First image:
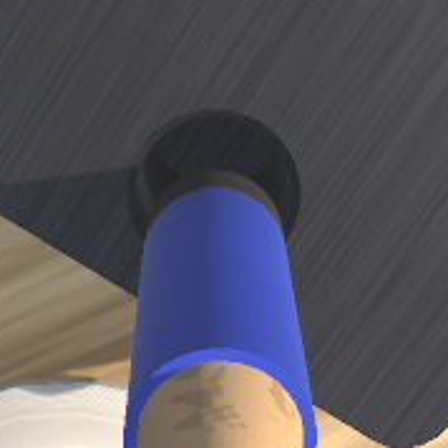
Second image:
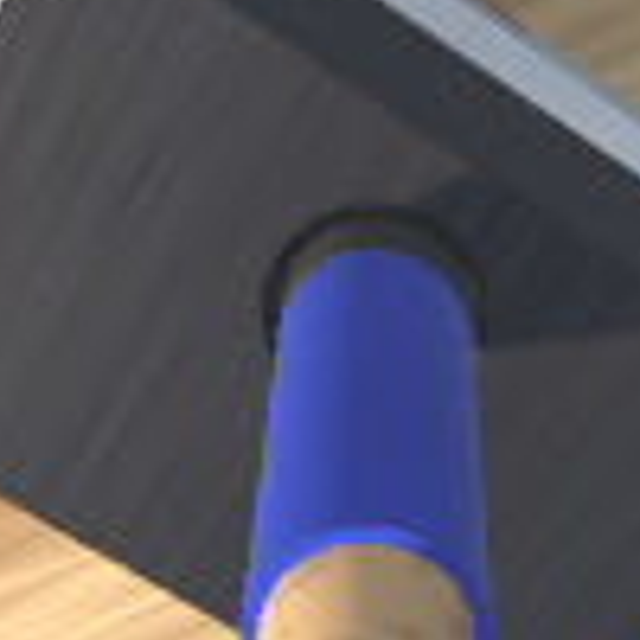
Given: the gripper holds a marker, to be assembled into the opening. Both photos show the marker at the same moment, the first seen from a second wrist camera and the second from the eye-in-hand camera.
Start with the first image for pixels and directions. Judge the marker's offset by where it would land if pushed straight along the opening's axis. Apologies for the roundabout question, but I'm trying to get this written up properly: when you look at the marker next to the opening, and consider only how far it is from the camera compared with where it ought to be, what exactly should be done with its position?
Move it closer to the camera
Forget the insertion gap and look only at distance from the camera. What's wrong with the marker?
Too far from the camera.
